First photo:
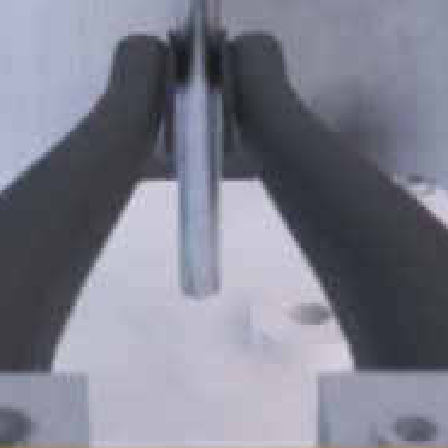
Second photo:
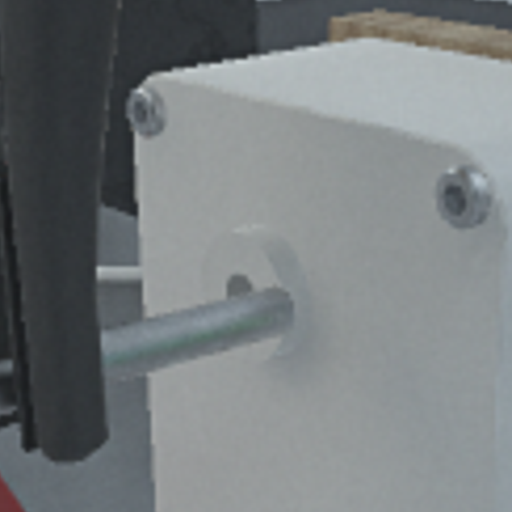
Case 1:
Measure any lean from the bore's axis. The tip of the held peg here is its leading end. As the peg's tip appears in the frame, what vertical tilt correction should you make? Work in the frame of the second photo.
Tip tilted up
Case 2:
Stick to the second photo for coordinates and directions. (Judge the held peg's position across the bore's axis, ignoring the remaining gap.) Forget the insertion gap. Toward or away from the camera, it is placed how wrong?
Too much toward the camera
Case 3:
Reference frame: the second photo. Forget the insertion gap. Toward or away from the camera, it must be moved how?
Away from the camera
